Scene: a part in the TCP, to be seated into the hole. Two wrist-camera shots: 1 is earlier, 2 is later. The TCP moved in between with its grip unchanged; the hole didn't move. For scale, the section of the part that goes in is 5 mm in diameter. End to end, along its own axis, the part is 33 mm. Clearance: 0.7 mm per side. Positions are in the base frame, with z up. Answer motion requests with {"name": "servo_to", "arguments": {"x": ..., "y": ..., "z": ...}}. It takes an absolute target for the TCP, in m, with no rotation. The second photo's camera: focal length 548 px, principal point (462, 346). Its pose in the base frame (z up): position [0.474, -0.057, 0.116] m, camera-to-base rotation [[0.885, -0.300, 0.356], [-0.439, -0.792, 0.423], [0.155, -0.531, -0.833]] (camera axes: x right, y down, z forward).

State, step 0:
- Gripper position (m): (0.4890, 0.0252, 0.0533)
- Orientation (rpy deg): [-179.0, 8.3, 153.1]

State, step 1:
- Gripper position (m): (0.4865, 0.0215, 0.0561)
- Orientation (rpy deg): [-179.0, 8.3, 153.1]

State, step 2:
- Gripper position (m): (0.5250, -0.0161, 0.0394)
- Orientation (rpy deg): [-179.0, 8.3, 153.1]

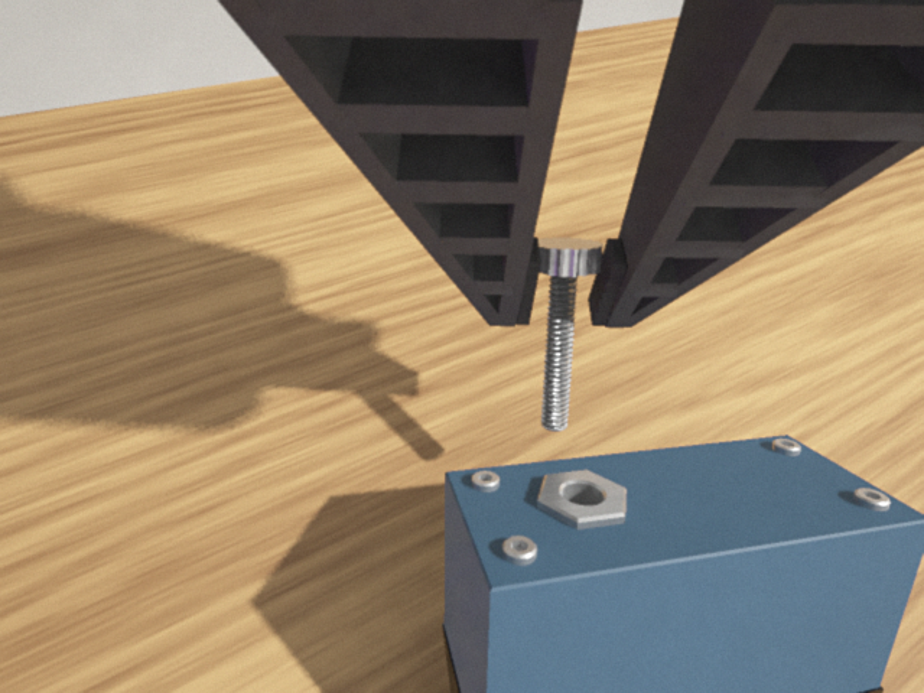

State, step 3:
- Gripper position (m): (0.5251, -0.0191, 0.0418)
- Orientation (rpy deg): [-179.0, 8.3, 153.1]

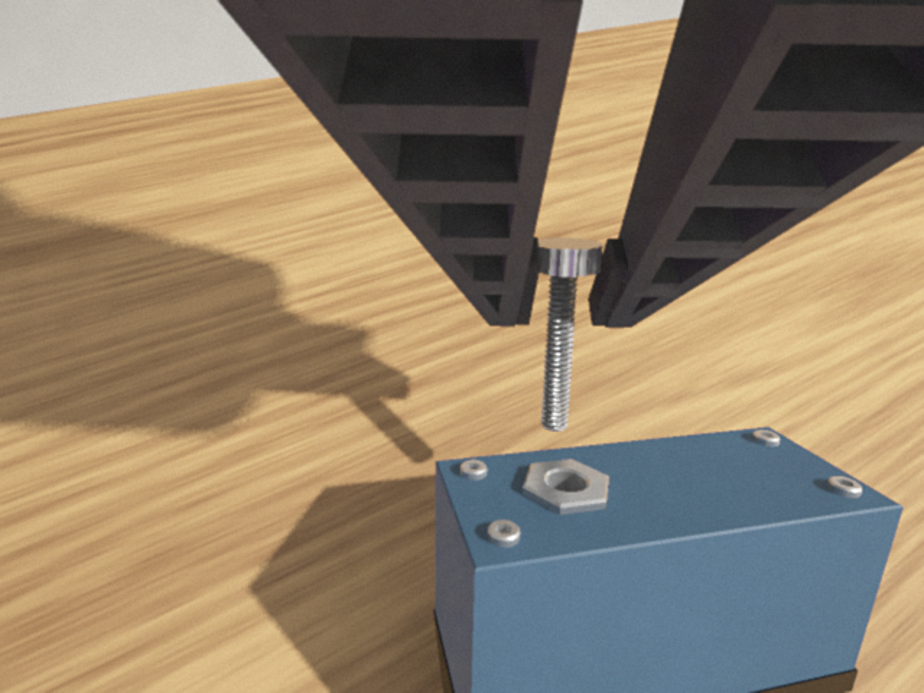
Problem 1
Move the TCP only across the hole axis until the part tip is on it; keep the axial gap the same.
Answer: {"name": "servo_to", "arguments": {"x": 0.5184, "y": -0.0288, "z": 0.0512}}
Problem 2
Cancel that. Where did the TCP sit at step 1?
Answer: (0.4865, 0.0215, 0.0561)
